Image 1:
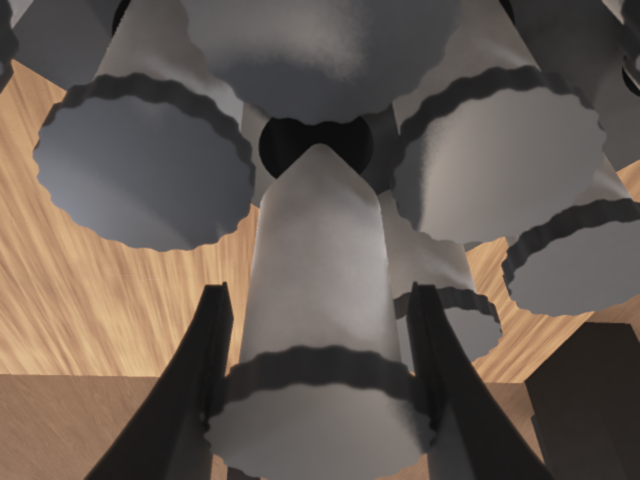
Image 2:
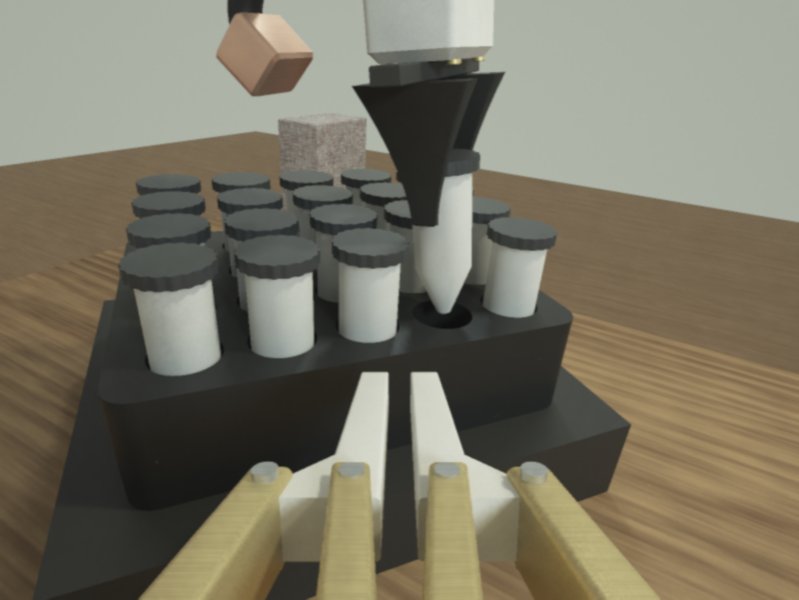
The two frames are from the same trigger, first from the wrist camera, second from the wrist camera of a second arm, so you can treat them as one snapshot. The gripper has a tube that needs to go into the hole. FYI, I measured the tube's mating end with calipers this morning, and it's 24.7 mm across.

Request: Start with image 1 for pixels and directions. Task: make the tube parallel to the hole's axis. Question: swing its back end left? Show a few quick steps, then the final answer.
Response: Leading end at (320, 154)
50 mm back along its center line: (320, 326)
If it were straight, that would be at (330, 344)
The difference has a component of 9.2 px left
At about 5.96 px/mm, that's 9.2 / 5.96 = 1.5 mm
Its back end leans asin(1.5 / 50) = 2° that way, so its leading end points right
Answer: no
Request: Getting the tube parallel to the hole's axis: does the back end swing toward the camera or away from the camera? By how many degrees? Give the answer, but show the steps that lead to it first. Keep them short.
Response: If it were straight, the tube would be seen about 40° from end-on
It's seen about 34° from end-on
Its back end leans 40 - 34 = 6° toward the camera, so its leading end points away from the camera
Answer: away, 6°
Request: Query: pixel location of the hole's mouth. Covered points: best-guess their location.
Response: (316, 150)
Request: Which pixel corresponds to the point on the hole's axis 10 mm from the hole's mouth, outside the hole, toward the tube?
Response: (317, 178)
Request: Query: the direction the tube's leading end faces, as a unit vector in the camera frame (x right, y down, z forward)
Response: [0.00, -0.69, 0.73]
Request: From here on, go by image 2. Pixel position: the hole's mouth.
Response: (442, 313)
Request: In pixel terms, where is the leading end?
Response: (443, 310)
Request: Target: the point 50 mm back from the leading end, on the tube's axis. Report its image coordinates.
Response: (441, 203)
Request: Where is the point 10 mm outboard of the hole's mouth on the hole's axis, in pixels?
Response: (444, 294)
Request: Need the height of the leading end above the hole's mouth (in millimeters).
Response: 1.5 mm
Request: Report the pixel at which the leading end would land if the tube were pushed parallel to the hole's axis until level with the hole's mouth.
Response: (443, 313)
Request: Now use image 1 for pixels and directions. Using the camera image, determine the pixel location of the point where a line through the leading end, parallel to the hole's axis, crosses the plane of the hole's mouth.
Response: (319, 150)
